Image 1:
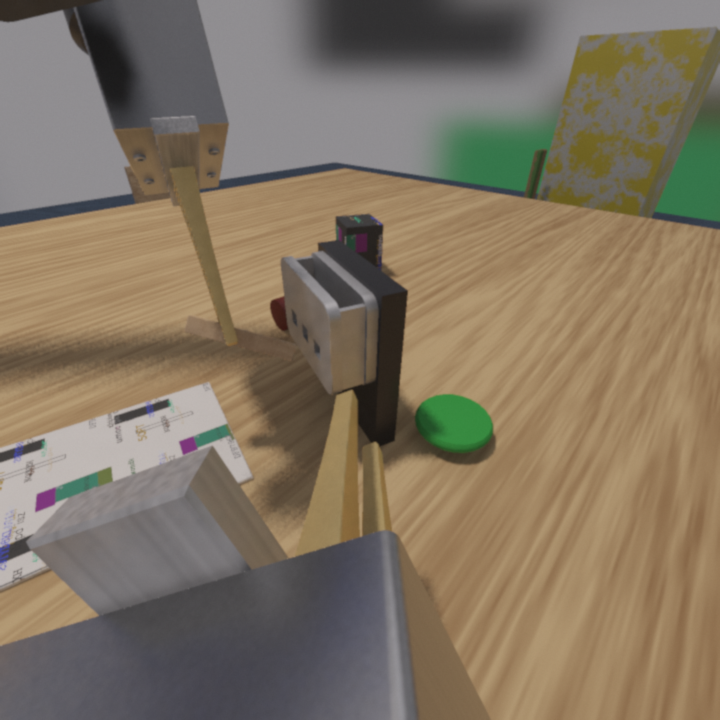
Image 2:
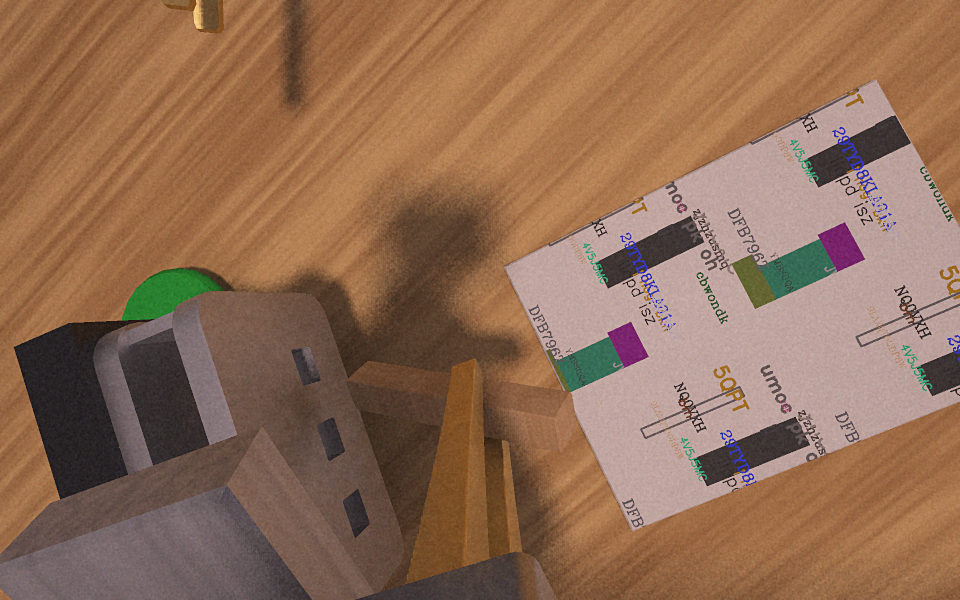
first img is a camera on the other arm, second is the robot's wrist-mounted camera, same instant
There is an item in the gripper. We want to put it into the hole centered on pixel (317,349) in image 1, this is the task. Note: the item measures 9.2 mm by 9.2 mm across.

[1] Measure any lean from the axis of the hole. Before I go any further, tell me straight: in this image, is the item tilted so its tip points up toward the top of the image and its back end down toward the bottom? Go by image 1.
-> No
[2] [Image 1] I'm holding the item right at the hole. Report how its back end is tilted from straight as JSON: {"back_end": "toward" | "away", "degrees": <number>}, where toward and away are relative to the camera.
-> {"back_end": "away", "degrees": 8}
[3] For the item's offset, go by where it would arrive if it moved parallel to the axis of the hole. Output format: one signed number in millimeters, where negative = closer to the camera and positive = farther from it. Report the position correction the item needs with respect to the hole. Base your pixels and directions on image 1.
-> -10.3
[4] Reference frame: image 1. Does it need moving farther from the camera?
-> No.
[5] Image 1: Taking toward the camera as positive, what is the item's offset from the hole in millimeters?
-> -10.3 mm
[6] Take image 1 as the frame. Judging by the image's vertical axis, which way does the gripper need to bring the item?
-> Down
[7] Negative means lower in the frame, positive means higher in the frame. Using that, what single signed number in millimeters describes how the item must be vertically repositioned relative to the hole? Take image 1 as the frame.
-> -1.6 mm
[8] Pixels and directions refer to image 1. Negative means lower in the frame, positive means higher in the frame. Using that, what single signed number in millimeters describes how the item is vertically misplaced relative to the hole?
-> +1.6 mm
